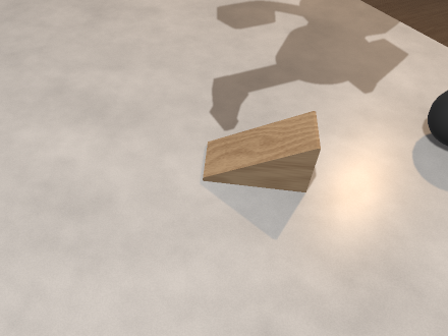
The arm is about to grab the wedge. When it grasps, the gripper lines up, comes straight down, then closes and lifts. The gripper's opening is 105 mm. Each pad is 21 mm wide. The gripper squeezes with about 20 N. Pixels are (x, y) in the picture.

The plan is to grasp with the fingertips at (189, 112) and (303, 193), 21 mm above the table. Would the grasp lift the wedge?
No.
